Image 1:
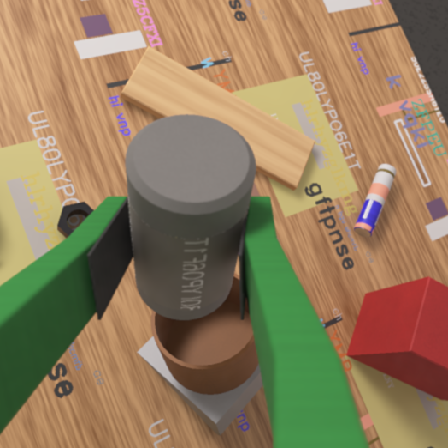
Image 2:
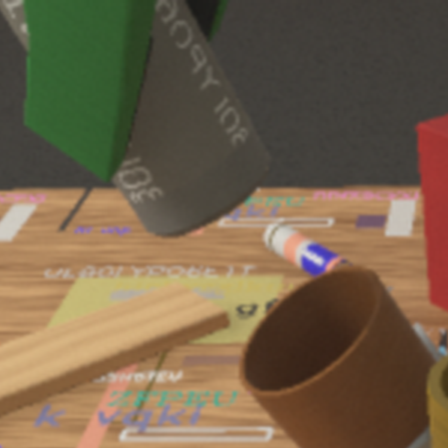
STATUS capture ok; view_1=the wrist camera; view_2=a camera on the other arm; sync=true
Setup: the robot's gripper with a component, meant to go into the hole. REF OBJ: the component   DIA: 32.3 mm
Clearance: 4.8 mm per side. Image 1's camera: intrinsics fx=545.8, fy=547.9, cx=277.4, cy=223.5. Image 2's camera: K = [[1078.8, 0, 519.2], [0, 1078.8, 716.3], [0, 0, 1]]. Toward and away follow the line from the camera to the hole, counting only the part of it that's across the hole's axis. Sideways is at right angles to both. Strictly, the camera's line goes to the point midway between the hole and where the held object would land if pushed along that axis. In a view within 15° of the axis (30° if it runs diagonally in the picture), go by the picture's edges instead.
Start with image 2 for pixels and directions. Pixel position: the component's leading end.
[212, 201]
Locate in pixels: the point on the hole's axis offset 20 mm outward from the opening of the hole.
[259, 268]
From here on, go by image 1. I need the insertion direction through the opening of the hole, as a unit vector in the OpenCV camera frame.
[0.00, 0.57, 0.82]
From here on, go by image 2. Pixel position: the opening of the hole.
[308, 329]
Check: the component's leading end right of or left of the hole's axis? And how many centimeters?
right, 0.10 cm
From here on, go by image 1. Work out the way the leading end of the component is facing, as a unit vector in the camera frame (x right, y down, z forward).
[-0.17, 0.56, 0.81]
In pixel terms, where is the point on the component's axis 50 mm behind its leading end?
[190, 188]
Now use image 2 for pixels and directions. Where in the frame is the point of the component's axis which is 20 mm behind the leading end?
[158, 112]
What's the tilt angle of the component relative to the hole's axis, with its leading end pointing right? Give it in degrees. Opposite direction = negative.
-8.0
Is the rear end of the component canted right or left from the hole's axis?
right
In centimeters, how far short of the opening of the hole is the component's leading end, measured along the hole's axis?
4.09 cm
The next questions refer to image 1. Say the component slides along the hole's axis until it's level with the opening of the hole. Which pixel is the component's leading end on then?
[198, 327]
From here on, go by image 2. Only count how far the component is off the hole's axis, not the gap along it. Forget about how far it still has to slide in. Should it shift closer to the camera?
No
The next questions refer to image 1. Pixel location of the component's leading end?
[184, 278]
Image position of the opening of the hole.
[206, 315]
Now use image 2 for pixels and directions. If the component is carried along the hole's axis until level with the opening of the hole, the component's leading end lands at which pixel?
[318, 335]
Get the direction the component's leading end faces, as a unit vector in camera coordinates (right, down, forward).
[0.37, 0.62, 0.69]
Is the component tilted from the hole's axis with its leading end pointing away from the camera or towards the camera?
towards
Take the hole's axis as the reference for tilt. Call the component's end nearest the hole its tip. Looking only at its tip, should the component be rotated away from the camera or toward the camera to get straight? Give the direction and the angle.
Away from the camera, 5.7°
